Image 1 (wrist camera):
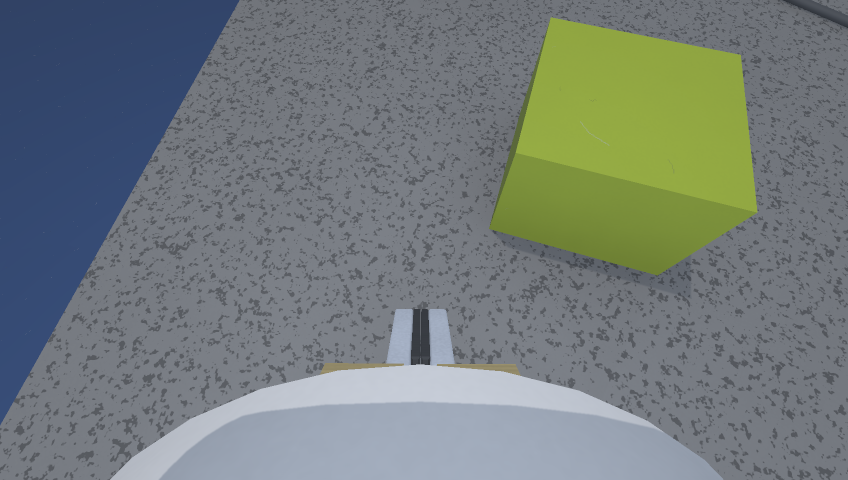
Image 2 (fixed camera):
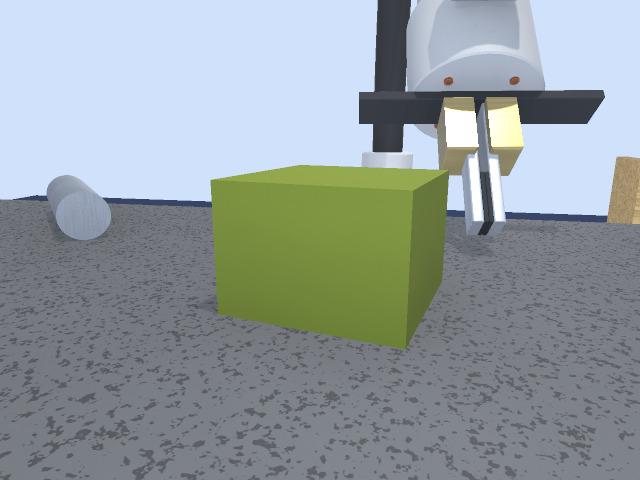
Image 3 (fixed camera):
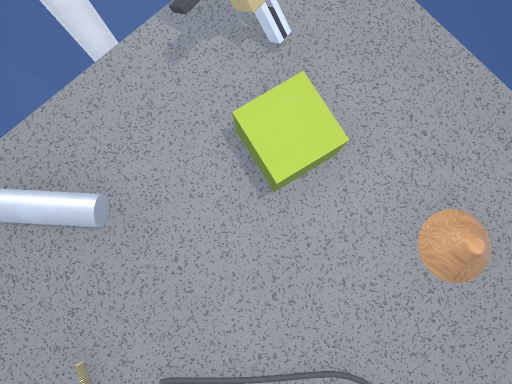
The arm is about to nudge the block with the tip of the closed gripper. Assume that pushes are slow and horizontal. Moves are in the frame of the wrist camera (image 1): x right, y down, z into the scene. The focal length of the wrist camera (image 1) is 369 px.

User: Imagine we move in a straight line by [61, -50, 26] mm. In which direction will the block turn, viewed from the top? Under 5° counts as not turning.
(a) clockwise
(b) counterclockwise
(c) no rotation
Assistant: c
